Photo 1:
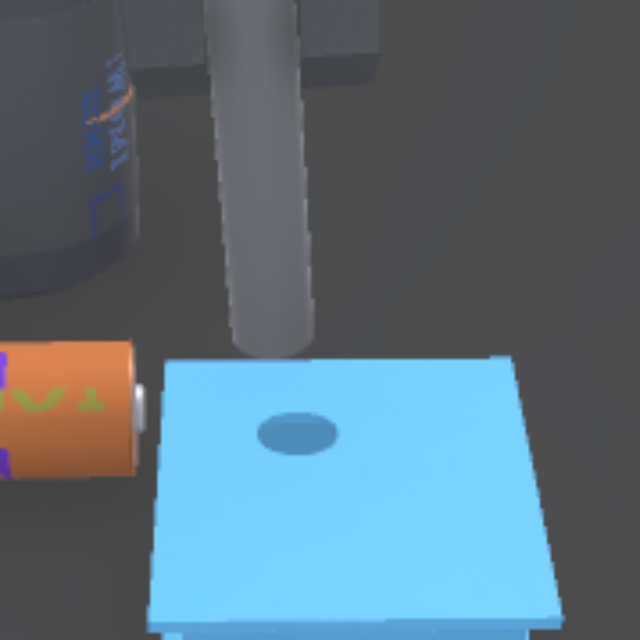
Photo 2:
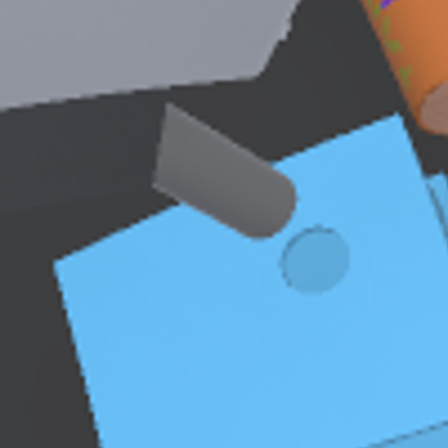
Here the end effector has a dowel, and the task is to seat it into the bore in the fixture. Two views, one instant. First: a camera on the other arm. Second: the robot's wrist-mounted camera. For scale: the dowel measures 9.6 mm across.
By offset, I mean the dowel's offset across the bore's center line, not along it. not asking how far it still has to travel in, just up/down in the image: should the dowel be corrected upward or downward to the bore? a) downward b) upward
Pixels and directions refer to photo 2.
a
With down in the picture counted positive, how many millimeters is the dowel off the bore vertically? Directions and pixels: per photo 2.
-2.7 mm
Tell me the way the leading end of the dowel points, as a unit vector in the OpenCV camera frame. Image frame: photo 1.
[0.05, 0.76, 0.65]
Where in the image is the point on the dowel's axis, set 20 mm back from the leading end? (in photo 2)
(165, 148)
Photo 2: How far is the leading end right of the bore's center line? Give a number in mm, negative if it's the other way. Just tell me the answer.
-1.0
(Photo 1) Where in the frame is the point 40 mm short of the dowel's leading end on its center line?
(252, 39)
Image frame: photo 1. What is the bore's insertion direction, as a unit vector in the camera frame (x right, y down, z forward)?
[0.00, 0.85, 0.53]
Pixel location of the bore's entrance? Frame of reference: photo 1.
(297, 433)
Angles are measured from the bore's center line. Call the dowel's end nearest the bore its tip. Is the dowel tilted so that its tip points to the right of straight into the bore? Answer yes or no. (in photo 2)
yes
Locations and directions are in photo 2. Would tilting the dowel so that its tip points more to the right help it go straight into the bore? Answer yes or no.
no
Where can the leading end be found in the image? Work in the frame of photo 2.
(263, 204)
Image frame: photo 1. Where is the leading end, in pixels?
(272, 333)
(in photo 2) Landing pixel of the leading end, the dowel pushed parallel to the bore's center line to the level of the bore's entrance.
(307, 242)
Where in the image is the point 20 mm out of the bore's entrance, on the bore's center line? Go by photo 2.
(252, 206)
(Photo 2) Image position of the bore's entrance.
(314, 260)
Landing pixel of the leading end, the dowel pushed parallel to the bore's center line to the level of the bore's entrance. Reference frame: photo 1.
(273, 434)
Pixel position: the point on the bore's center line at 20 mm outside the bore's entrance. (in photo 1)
(297, 288)
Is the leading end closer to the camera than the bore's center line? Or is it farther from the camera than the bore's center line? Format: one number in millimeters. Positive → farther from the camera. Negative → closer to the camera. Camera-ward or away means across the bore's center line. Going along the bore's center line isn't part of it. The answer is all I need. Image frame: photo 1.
-0.3
